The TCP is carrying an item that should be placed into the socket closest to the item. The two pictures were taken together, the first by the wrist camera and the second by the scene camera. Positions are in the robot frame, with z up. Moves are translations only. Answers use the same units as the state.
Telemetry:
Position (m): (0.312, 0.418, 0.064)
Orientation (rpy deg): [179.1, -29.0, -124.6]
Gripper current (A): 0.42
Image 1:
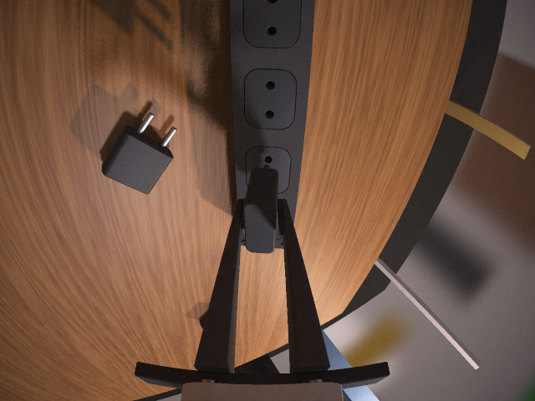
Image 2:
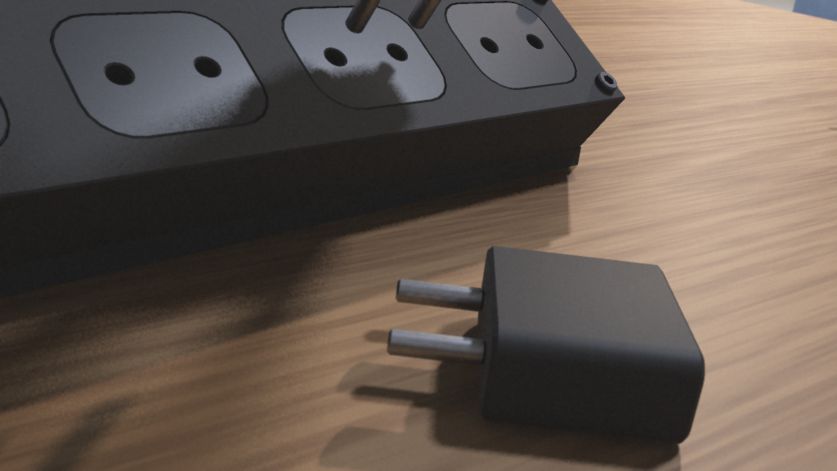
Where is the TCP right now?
(0.312, 0.418, 0.064)
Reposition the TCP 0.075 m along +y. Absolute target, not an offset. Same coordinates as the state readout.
(0.312, 0.493, 0.064)
